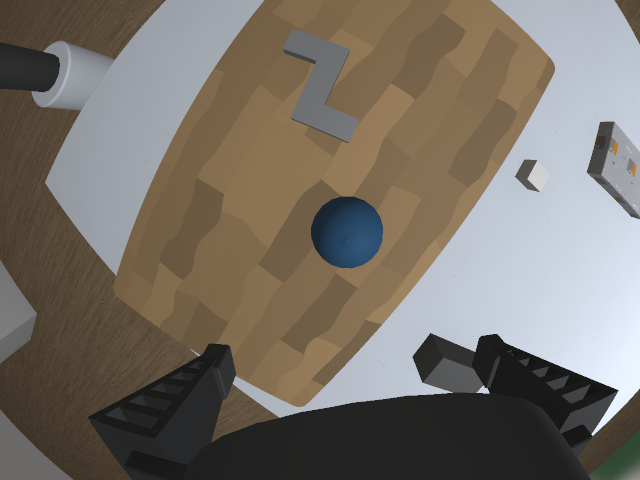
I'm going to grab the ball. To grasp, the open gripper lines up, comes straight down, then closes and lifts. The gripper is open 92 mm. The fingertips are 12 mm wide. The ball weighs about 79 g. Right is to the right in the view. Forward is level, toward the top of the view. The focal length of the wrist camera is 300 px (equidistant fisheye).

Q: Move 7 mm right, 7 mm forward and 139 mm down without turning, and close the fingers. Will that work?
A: No

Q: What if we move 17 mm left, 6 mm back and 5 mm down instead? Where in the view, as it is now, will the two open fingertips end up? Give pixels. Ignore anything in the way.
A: (200, 360) and (430, 360)

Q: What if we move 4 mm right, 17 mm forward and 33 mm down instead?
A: (259, 283) and (461, 278)
